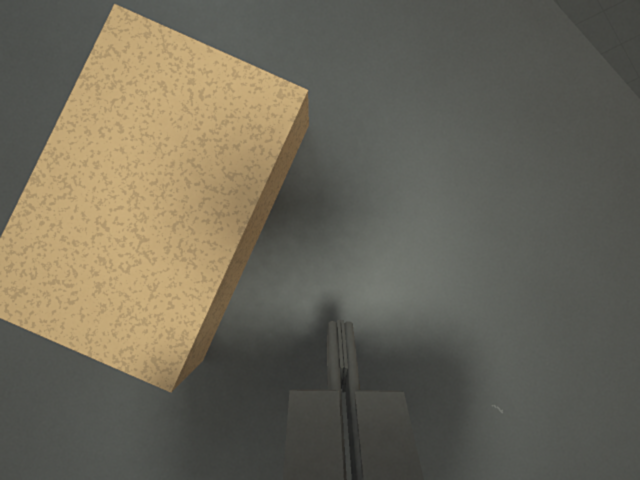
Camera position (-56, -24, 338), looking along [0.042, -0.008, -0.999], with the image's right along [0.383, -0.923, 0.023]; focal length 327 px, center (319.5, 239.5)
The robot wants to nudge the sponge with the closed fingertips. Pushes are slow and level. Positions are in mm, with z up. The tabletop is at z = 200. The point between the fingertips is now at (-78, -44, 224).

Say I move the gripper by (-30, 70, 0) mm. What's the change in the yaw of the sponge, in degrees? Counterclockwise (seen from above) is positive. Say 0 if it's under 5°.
-24

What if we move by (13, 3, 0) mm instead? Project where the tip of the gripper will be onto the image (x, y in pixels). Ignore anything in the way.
(346, 293)

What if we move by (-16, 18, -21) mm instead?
(279, 340)
